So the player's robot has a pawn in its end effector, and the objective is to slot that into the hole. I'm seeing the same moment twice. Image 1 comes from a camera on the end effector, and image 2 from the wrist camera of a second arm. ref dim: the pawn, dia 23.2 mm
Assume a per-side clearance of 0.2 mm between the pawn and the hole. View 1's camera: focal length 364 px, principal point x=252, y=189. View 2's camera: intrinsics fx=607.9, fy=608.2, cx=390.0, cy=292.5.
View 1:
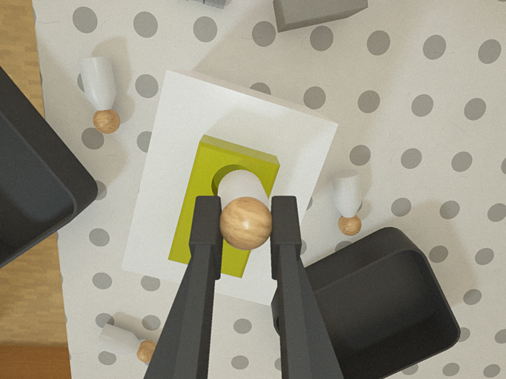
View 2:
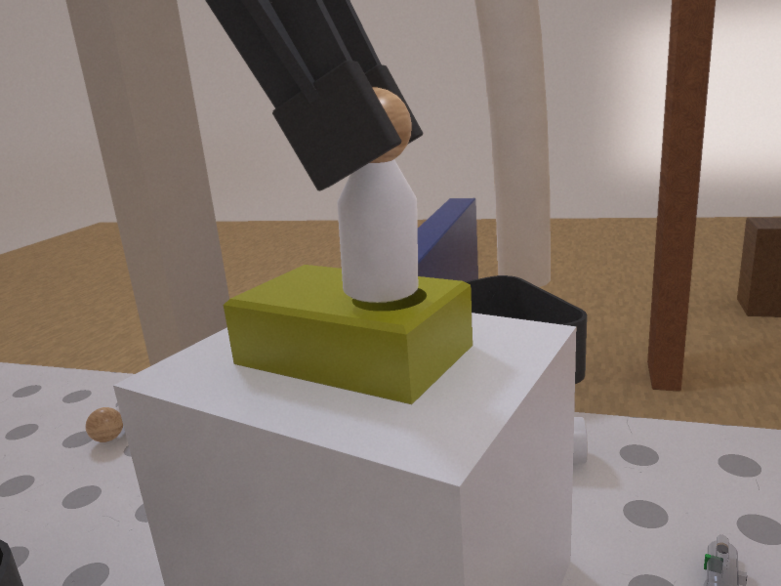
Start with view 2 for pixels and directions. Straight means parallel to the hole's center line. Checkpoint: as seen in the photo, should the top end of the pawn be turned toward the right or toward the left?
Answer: left
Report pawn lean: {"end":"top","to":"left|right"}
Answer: {"end":"top","to":"right"}
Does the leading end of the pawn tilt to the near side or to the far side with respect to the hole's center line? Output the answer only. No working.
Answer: far side
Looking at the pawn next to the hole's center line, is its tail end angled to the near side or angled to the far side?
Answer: near side
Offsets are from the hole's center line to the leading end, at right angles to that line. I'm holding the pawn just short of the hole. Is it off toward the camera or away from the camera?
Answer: It's off toward the camera.
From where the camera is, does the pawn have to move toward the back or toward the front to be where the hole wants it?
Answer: back
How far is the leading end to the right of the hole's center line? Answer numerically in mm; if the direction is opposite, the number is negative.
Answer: -2
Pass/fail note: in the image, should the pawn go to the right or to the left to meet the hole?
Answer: To the right
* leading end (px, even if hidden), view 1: x=240, y=191
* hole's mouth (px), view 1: x=233, y=186
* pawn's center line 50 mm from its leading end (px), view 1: x=246, y=224
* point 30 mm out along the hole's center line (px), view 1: x=232, y=206
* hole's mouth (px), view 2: x=389, y=297
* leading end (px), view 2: x=380, y=288
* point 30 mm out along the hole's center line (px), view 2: x=381, y=203
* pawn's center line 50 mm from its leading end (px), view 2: x=373, y=121
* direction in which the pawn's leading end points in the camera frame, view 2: [0.03, 0.92, 0.39]
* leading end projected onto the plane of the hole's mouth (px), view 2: x=381, y=301
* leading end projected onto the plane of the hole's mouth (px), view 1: x=240, y=189
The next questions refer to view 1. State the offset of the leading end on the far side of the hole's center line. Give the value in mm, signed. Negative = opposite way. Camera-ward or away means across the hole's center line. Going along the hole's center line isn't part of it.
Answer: 1
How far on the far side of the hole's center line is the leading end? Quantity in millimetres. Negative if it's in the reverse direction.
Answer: 1
